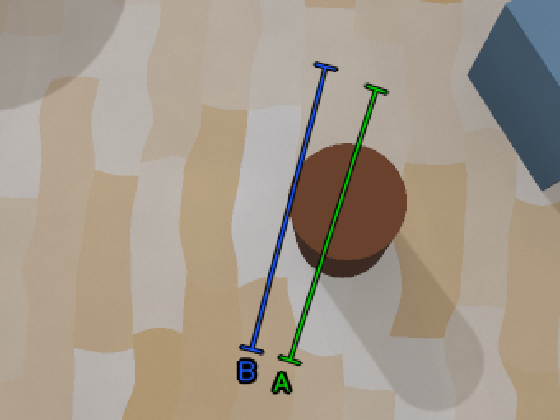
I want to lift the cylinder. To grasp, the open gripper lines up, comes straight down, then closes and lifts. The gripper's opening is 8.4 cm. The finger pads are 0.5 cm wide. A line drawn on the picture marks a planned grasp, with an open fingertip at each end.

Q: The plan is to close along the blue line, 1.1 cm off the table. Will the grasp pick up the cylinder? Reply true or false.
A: false
